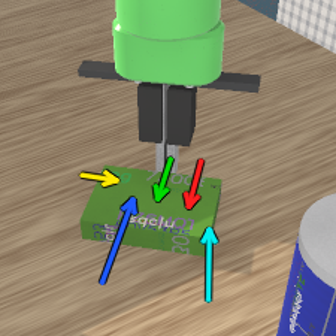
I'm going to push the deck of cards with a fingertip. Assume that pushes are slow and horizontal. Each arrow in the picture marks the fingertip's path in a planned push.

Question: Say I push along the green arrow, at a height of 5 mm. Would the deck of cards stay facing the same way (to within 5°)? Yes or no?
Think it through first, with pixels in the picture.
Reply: The push goes from [170, 158] to [157, 199].
In the picture, it goes mostly down.
The center of mass is at [153, 208].
The push's line passes through the center of mass.
Pushing down, through the center of mass, slides it with almost no turn.
Answer: Yes
